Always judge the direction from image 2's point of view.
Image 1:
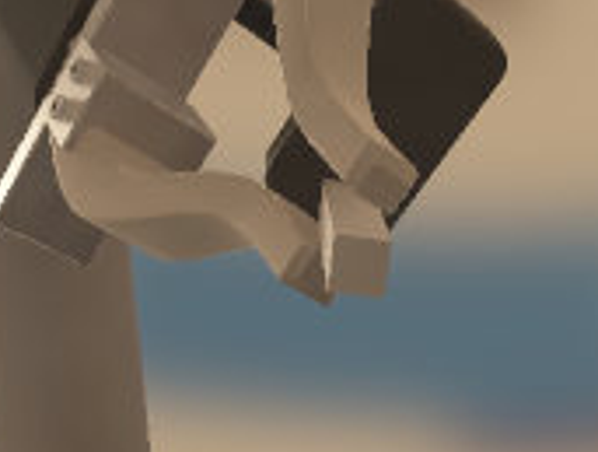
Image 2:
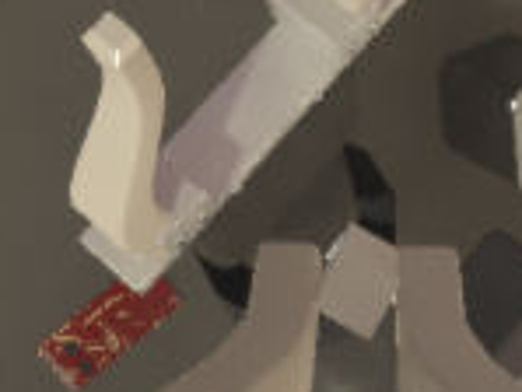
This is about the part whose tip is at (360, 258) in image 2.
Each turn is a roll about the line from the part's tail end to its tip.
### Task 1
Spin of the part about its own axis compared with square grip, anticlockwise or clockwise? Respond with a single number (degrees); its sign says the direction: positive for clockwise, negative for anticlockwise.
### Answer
28
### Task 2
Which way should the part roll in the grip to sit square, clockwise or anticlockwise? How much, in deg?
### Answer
anticlockwise, 28 degrees
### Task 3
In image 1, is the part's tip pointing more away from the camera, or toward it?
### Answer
toward
